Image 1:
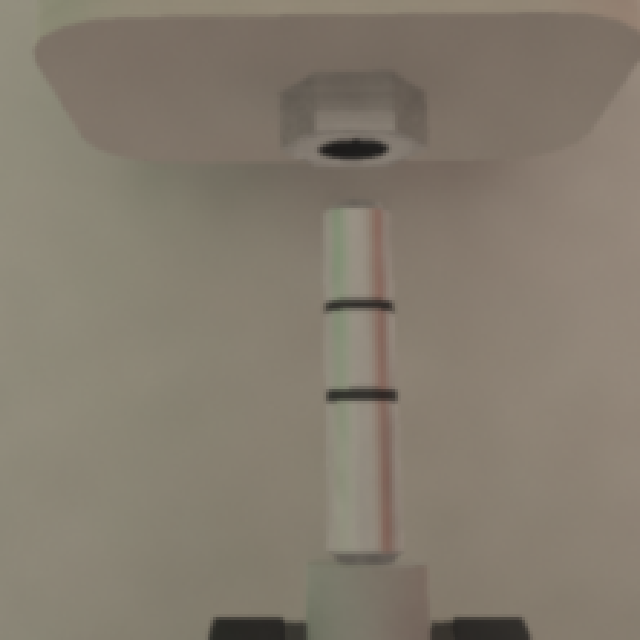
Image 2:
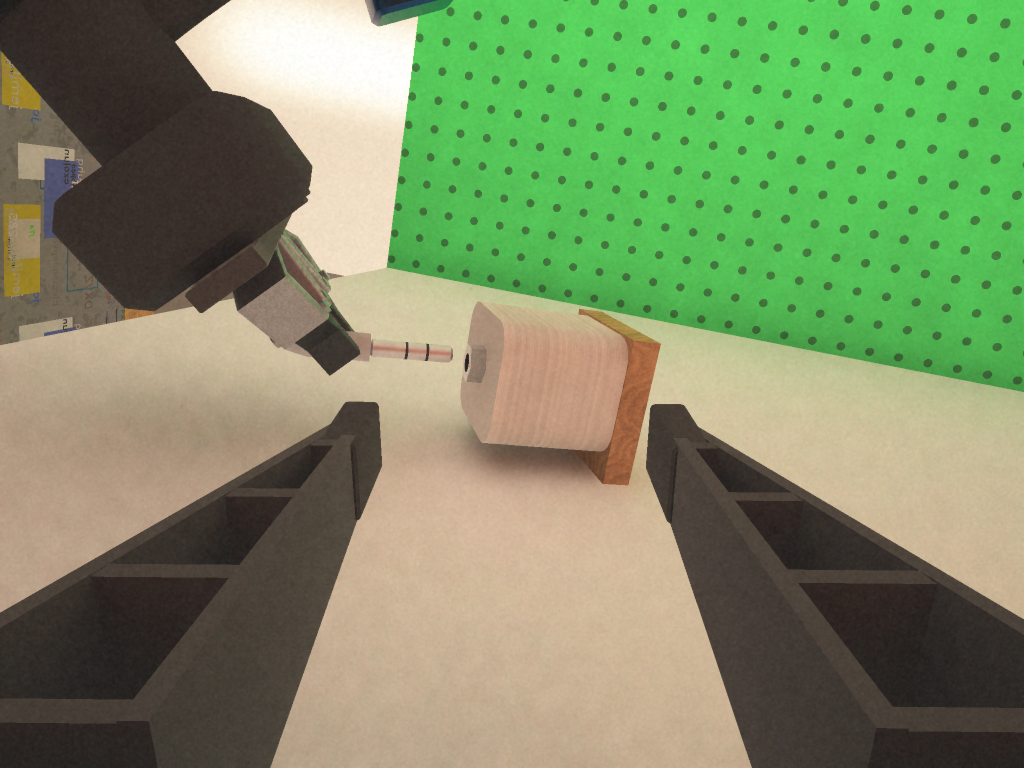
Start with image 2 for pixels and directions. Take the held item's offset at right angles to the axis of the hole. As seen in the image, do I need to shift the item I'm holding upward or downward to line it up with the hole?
downward
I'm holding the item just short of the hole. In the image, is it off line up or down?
up
